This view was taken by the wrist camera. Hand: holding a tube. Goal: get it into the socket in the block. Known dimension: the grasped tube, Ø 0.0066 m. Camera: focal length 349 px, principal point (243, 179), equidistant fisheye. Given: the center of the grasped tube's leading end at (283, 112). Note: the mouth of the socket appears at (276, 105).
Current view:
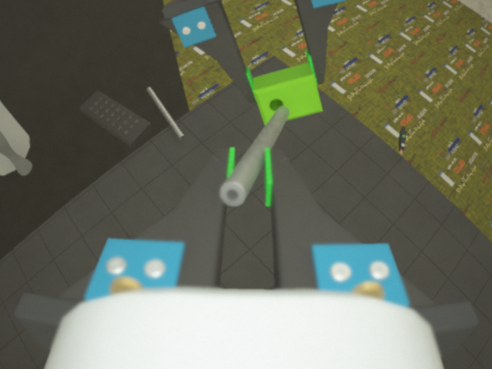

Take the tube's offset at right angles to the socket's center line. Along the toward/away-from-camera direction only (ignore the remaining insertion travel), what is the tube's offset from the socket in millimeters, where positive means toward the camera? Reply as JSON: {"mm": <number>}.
{"mm": -1.3}
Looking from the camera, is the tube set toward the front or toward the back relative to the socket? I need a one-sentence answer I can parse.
It is set toward the back.
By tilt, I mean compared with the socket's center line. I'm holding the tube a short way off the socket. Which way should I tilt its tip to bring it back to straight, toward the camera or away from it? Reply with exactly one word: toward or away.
toward
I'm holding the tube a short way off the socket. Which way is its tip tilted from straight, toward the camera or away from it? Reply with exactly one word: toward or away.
away
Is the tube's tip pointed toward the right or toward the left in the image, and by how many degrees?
Toward the right, 9°
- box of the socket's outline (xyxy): [269, 99, 283, 111]
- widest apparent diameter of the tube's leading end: 13 px
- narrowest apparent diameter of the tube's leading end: 13 px
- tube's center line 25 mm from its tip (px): (275, 124)
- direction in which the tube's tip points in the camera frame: [0.23, -0.38, 0.89]
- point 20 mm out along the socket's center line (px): (278, 122)
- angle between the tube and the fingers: 17 degrees
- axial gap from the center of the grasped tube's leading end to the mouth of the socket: 6.7 mm
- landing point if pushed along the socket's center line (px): (282, 107)
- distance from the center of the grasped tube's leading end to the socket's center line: 3.0 mm
